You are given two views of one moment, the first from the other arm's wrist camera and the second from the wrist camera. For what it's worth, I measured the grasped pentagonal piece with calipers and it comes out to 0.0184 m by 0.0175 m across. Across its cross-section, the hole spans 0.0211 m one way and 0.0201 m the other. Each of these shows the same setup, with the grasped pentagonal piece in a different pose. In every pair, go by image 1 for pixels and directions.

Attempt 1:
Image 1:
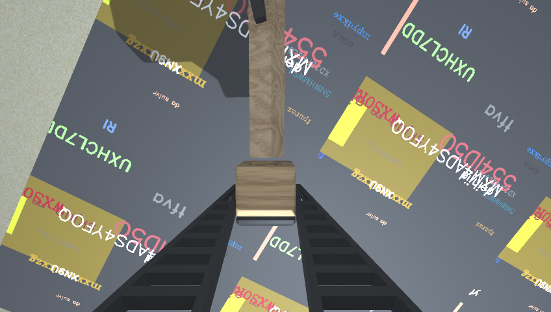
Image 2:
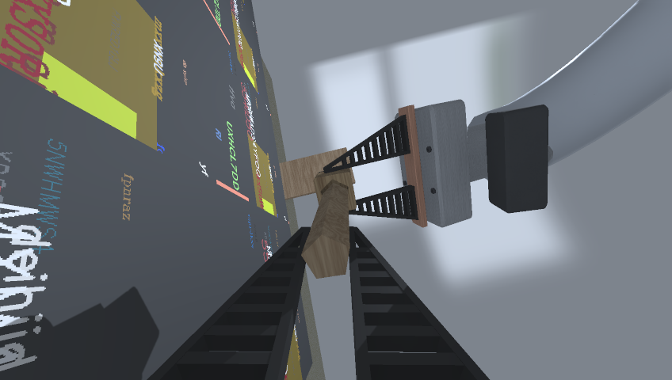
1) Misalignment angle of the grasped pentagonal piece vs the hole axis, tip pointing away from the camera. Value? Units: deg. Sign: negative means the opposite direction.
0
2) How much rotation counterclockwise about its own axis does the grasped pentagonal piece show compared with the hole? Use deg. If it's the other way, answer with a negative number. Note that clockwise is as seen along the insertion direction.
0
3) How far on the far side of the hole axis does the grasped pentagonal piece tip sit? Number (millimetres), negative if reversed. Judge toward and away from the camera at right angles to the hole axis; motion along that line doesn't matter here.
-1
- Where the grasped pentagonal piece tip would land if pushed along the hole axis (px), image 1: (266, 163)
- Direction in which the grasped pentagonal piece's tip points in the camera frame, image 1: [0.00, 1.00, 0.08]

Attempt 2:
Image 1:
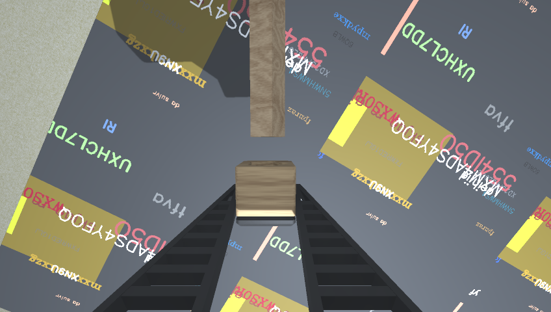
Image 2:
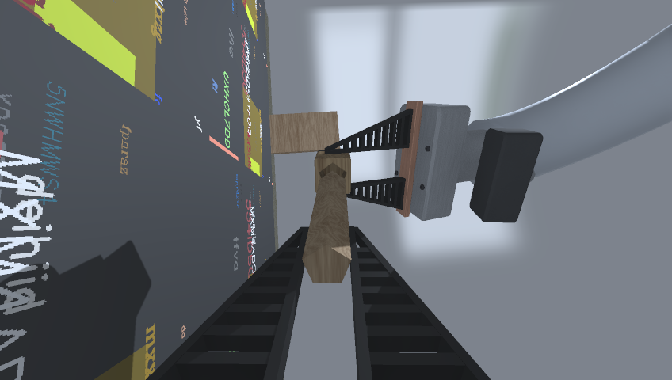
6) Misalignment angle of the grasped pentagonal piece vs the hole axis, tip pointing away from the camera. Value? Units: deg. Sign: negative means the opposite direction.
0
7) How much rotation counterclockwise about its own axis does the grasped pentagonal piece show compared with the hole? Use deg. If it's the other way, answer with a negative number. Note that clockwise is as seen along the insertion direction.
0
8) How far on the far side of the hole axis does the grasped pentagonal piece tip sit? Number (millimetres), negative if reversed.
0
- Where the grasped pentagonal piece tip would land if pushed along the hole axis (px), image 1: (266, 163)
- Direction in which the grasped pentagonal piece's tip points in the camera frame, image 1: [0.00, 1.00, 0.08]
